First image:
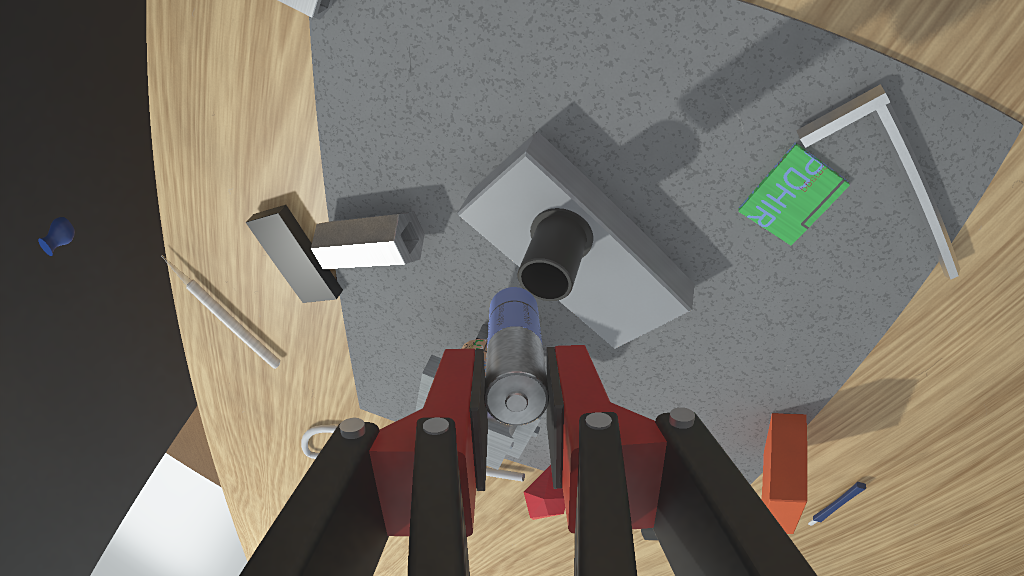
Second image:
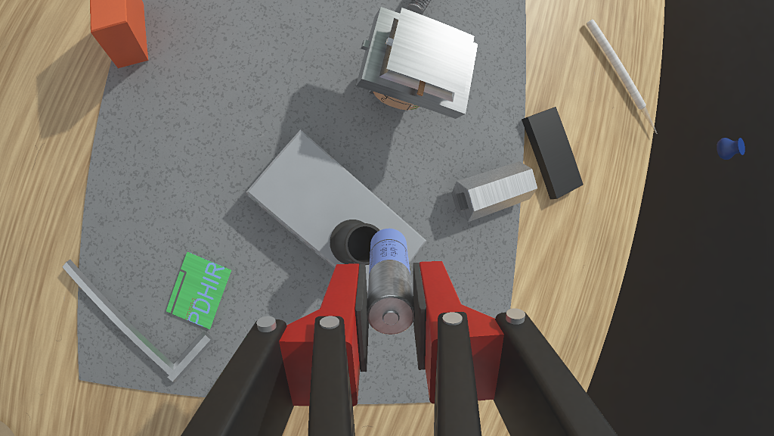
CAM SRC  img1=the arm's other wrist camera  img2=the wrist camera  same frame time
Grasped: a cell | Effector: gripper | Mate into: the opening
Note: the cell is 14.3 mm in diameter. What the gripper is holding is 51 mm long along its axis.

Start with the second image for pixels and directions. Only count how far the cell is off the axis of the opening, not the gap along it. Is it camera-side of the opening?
No.
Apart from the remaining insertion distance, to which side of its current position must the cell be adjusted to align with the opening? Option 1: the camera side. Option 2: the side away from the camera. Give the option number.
1
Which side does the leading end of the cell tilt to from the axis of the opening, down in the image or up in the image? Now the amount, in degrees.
25° up
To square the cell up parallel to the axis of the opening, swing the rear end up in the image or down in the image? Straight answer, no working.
up
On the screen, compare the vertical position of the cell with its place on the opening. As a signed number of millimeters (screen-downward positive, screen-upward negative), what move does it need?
+1.2 mm
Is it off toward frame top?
Yes
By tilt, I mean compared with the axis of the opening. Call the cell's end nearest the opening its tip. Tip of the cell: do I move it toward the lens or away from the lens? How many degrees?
Toward the lens, 14°
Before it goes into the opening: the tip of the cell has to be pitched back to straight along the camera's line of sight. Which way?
Toward the lens
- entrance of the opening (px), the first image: (544, 281)
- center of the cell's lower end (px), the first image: (513, 308)
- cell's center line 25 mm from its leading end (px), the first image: (514, 347)
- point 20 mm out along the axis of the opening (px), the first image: (527, 327)
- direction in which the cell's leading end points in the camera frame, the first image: [-0.01, -0.37, 0.93]
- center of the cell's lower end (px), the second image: (388, 244)
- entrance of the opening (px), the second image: (365, 244)
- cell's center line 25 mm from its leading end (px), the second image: (389, 275)
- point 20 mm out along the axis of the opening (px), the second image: (378, 246)
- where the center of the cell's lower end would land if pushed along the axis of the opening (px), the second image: (378, 243)
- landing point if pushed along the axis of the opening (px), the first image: (526, 278)
